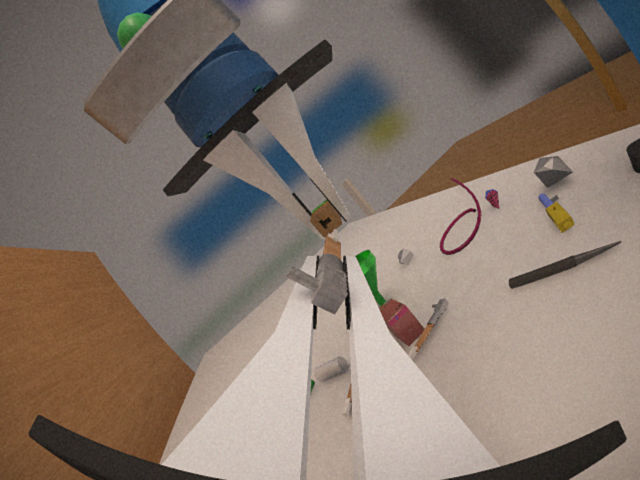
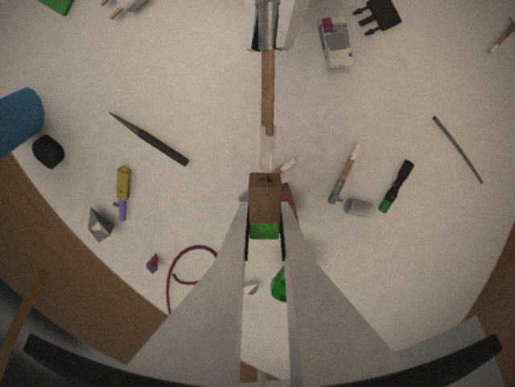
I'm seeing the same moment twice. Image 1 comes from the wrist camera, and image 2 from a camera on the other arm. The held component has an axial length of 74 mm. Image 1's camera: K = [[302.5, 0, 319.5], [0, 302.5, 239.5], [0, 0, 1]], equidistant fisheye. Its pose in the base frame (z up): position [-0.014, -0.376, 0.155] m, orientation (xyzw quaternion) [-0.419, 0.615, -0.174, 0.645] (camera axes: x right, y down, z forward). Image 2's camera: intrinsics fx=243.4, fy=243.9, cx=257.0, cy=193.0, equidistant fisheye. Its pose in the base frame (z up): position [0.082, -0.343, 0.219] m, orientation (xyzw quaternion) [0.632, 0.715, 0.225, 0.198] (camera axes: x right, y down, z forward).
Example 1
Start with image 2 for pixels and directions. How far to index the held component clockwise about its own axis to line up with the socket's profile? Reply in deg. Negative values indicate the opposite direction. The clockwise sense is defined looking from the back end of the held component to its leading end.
+23

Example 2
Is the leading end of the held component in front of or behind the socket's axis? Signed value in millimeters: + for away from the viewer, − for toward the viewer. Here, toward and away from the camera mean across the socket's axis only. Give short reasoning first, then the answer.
Image 2: leading end at (266, 168), socket at (265, 179)
Image 1: leading end at (333, 234), socket at (326, 222)
Let g be the gap along the axis, d the offset away from image 2's camera, and s the offset to the right in image 2
s ≈ 0.5 mm
In image 2 it looks 4.1 mm out along the axis: 0.9 g + 0.44 d = 4.1
In image 1 it looks 4.0 mm across the axis (right is positive): 0.64 d - 0.77 s = 4.0
Solving: g = 1.2 mm, d = 6.9 mm
Final answer: +6.9

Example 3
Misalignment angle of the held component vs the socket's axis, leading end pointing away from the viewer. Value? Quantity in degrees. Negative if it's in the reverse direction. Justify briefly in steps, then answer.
If it were straight, the held component would be seen about 66° from end-on
It's seen about 63° from end-on
Its back end leans 66 - 63 = 3° toward the viewer, so its leading end points away from the viewer
Final answer: +3
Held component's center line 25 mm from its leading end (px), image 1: (332, 247)
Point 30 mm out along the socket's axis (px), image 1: (325, 239)
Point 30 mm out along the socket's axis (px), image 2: (265, 95)
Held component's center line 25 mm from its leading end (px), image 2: (267, 104)
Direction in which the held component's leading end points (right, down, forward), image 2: [0.00, 0.84, 0.54]
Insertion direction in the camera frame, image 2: [0.00, 0.87, 0.49]
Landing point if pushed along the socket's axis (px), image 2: (266, 171)
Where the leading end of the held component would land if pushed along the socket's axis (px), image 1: (333, 233)
